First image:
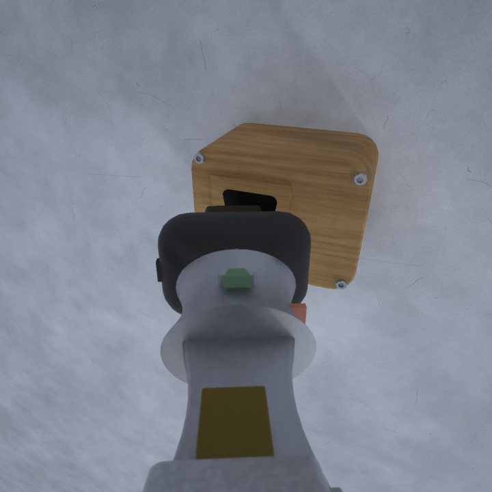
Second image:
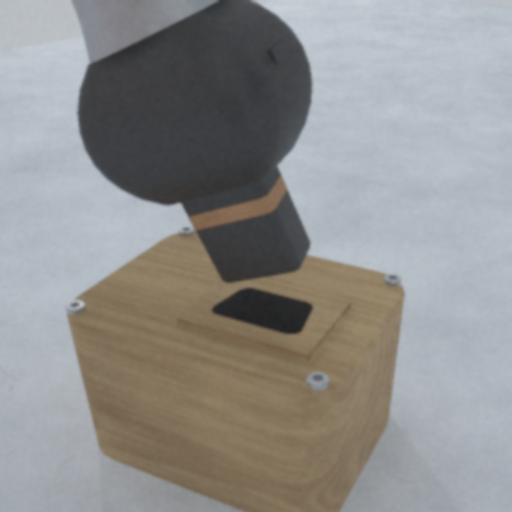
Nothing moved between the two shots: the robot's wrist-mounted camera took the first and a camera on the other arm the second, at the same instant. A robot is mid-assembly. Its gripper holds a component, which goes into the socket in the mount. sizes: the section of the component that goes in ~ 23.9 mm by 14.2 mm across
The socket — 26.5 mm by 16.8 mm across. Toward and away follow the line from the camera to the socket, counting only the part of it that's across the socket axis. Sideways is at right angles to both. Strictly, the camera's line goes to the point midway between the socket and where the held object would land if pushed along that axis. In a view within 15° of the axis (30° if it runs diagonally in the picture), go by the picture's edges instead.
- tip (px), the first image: (233, 220)
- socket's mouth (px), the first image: (249, 209)
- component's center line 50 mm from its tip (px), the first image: (235, 276)
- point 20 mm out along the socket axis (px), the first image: (233, 228)
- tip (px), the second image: (270, 263)
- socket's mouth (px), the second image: (265, 308)
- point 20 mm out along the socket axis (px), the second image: (264, 240)
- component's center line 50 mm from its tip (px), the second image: (174, 63)
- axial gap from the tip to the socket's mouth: 14 mm
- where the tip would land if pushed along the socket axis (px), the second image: (271, 312)
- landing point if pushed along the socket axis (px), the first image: (244, 206)
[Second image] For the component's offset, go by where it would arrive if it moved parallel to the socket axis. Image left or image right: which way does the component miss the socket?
Image right
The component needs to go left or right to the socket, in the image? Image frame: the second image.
Left
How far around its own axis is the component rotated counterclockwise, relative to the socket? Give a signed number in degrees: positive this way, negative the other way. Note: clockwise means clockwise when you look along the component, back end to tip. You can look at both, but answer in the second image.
2
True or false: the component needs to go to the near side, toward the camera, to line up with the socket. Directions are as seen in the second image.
False
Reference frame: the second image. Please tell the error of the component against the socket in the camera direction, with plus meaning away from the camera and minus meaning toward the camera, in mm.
-2 mm
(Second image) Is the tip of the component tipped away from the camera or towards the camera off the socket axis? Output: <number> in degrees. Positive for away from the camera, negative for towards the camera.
-5
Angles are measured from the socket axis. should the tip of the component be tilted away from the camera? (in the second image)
yes
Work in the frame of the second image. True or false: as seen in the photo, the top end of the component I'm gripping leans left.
True
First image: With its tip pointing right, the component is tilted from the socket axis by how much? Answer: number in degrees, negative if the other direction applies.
-14
